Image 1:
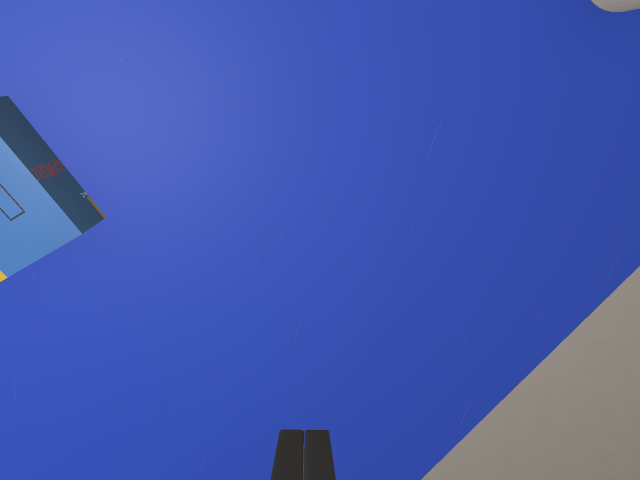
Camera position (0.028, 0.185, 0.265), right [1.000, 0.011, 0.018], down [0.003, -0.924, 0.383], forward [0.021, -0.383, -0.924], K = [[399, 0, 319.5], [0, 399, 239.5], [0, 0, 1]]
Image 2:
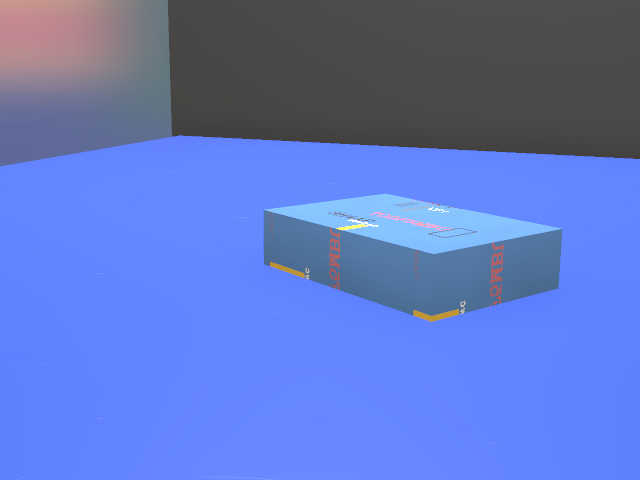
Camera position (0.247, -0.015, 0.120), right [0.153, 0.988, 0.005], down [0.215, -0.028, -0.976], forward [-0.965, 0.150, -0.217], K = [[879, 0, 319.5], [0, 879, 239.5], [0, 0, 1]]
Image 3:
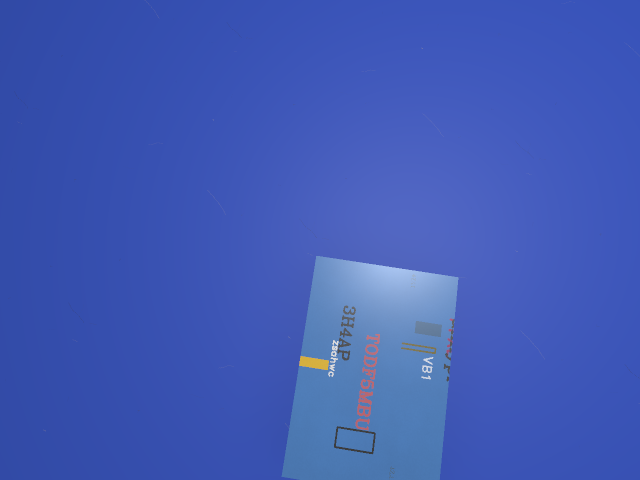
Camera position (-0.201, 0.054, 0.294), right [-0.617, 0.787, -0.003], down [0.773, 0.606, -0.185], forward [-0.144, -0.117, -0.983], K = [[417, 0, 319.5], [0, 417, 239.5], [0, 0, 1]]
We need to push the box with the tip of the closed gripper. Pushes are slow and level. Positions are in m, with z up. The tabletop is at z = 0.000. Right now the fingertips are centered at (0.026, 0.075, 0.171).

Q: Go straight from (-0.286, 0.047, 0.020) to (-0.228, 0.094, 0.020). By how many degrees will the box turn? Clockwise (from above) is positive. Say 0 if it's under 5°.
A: 9
